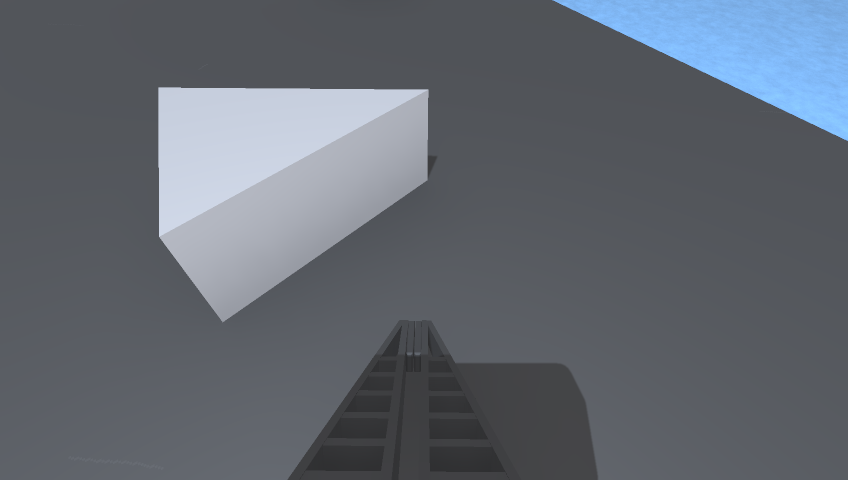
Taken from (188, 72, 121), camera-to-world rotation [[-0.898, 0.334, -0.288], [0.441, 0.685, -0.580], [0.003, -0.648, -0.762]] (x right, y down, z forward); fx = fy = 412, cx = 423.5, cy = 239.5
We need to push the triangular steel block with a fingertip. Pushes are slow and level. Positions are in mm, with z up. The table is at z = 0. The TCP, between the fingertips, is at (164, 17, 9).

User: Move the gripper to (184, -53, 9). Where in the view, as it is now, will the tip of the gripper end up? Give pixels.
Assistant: (290, 202)

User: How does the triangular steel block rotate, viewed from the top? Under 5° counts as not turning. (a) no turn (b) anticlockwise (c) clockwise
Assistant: a
